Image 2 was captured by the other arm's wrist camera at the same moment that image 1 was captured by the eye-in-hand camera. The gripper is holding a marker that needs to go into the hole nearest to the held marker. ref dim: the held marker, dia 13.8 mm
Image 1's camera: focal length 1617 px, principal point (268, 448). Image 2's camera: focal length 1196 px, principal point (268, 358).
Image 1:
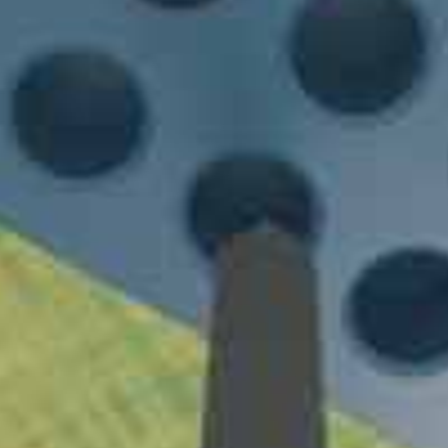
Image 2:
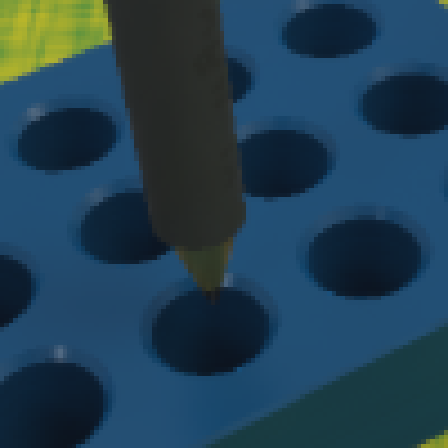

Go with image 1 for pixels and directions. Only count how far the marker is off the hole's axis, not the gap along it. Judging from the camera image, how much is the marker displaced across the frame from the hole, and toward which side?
2 mm toward the right
